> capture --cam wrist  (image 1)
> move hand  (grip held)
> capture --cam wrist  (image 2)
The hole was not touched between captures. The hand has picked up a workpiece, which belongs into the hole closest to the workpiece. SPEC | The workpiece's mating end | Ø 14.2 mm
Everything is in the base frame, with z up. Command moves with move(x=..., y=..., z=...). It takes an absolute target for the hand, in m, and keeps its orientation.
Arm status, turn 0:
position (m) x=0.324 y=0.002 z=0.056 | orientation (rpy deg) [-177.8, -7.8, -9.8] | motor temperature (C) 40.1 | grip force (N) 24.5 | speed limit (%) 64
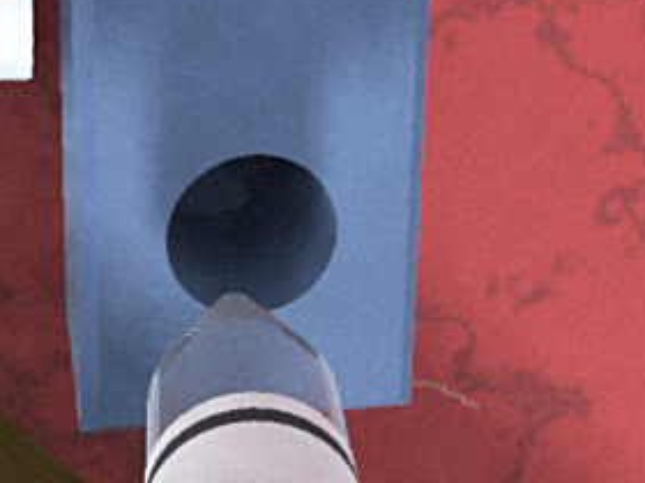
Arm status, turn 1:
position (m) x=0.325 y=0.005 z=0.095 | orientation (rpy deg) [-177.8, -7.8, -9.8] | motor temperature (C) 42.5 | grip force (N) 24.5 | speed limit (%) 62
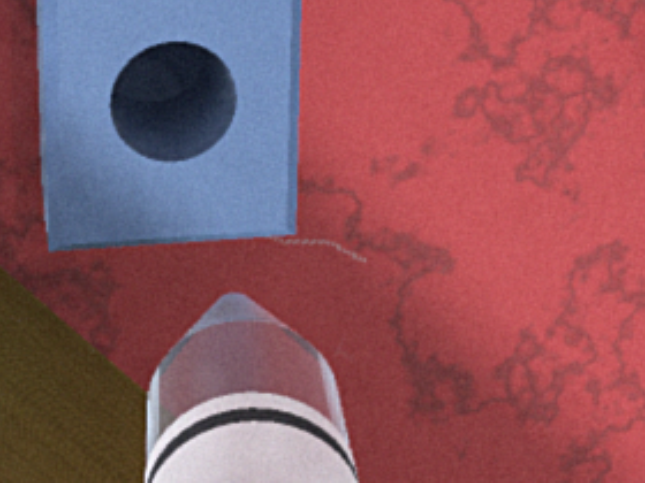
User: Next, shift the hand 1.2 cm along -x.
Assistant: move(x=0.313, y=0.005, z=0.095)

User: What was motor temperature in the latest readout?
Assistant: 42.5 C
